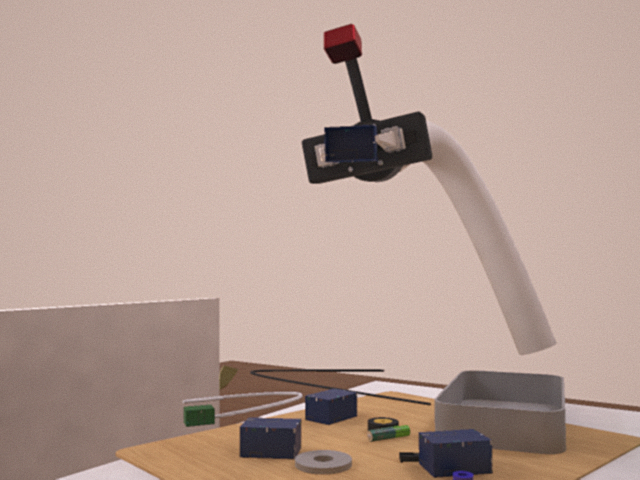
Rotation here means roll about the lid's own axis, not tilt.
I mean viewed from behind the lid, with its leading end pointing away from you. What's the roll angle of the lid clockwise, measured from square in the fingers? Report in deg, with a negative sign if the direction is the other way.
-10
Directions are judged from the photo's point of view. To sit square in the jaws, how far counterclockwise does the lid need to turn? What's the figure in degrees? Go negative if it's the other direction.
10
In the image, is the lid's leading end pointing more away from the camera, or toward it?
toward
